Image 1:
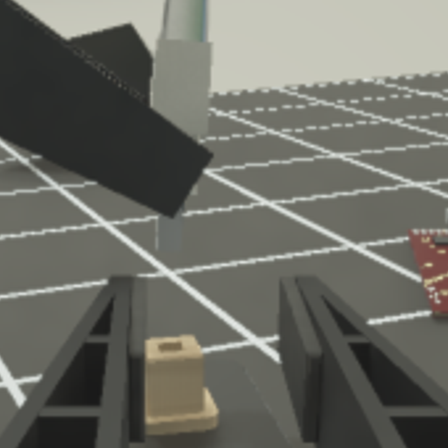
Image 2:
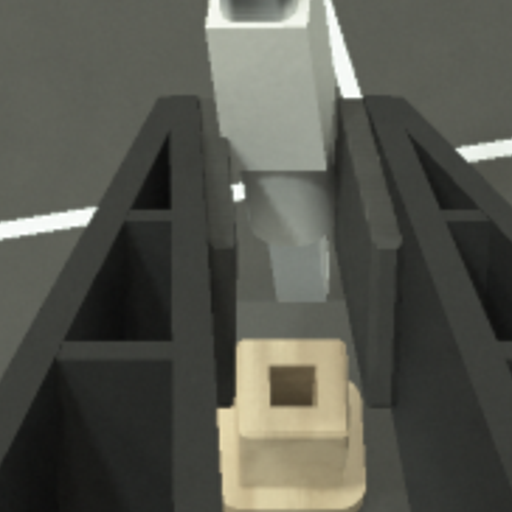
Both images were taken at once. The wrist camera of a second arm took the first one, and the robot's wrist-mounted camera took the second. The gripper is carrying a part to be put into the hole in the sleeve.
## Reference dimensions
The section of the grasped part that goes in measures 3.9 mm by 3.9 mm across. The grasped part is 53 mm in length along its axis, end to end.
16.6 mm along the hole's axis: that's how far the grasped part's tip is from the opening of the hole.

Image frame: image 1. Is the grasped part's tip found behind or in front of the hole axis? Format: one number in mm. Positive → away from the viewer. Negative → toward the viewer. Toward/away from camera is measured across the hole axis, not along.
0.0
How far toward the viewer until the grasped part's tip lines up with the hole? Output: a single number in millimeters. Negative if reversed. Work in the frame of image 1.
0.0
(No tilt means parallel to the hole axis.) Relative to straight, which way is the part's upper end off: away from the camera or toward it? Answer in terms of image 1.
Its upper end is off away from the camera.
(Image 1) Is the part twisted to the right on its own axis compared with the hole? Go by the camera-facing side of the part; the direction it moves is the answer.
no
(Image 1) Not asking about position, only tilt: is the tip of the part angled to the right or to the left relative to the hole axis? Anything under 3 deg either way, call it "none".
left
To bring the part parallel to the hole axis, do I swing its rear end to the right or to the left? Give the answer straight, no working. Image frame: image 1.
left
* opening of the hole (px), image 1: [170, 347]
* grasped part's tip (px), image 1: [167, 249]
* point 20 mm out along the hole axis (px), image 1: [167, 229]
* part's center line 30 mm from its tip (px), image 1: [182, 58]
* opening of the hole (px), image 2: [293, 385]
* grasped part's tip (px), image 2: [303, 283]
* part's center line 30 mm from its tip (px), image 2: [265, 11]
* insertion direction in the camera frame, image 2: [0.00, 0.59, 0.81]
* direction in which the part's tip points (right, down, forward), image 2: [0.13, 0.68, 0.72]
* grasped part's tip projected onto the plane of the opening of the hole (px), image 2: [293, 385]
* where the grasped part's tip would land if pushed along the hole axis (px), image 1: [170, 347]
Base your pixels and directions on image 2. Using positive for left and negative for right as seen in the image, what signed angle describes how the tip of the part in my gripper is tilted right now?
-9°
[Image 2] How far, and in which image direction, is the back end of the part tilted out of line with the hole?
9° to the left
